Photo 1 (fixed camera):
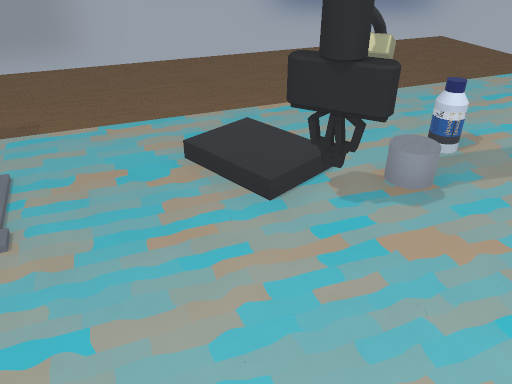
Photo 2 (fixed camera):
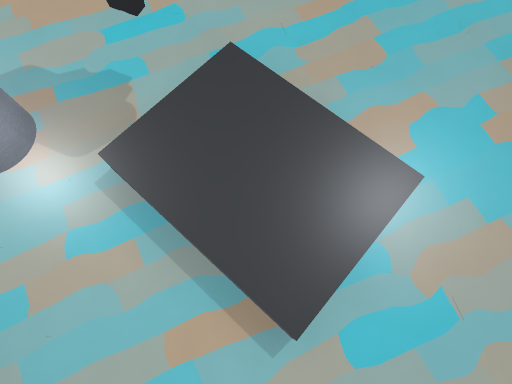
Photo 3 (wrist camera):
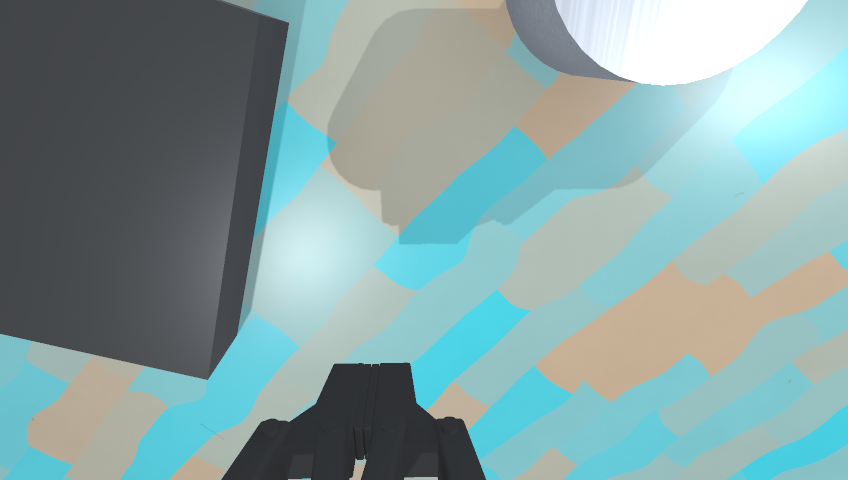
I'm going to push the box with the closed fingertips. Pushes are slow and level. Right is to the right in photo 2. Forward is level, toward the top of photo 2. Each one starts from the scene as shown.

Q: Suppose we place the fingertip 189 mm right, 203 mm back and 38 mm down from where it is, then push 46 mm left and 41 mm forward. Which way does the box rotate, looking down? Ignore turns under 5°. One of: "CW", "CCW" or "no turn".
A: no turn

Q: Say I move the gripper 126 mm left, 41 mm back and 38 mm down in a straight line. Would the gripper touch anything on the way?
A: Yes.

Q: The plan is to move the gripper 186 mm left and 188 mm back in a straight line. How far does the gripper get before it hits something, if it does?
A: About 232 mm

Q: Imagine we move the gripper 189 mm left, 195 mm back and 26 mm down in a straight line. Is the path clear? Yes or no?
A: No

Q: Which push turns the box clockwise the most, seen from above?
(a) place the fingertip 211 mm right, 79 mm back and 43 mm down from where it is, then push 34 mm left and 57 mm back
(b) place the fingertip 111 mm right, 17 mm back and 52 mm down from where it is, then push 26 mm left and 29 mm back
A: (a)
